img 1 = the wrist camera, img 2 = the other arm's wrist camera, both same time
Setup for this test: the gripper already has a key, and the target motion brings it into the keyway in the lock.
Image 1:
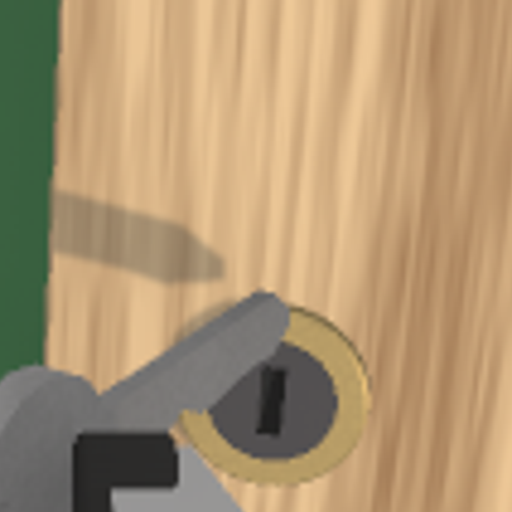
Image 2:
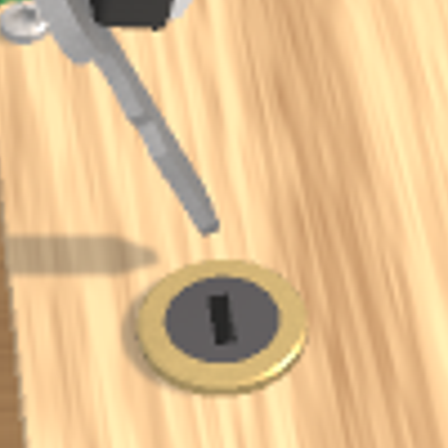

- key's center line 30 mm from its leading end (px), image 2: x=104, y=51
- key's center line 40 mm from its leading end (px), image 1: x=40, y=482
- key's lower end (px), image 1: x=279, y=315
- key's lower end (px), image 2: x=211, y=227

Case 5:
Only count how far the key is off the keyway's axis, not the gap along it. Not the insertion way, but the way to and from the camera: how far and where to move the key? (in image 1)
10.4 mm farther from the camera

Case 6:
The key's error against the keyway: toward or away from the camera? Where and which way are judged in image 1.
Toward
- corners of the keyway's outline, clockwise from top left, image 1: x=262, y=365, x=287, y=368, x=280, y=436, x=256, y=433
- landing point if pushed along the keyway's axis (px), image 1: x=284, y=300
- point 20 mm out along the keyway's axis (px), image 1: x=243, y=500
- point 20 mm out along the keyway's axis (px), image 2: x=217, y=192
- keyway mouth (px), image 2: x=222, y=319
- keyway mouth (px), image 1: x=271, y=401

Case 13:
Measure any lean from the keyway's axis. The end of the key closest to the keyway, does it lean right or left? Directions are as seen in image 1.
It leans right.

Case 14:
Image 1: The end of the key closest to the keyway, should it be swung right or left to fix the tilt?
It should be swung left.
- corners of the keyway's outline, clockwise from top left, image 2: x=207, y=296, x=228, y=294, x=237, y=342, x=215, y=345
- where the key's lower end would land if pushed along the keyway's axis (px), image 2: x=212, y=249
